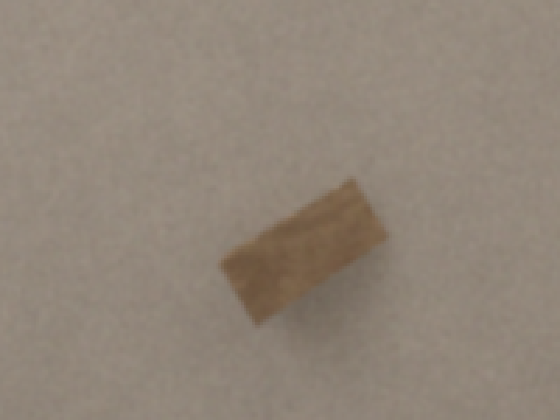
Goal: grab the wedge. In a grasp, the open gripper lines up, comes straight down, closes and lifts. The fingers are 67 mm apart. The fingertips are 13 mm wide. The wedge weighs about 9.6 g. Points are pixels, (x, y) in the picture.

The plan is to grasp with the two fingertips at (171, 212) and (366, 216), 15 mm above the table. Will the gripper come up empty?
Yes
